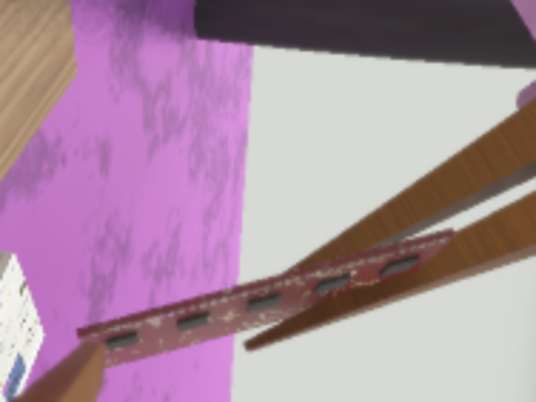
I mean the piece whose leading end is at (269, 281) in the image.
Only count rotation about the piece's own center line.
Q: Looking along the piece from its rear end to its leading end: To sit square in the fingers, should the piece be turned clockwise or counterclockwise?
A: clockwise
